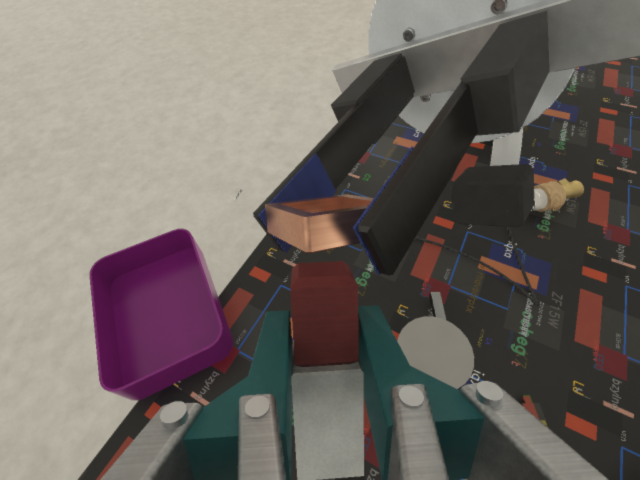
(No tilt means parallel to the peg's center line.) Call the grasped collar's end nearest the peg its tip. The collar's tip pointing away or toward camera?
away
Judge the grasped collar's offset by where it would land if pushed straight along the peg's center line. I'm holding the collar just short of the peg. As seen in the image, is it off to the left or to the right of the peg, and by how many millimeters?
To the right, 2.7 mm
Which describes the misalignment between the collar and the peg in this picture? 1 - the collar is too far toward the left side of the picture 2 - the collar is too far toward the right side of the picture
2
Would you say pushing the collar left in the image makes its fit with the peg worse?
No
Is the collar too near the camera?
No
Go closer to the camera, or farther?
Closer.
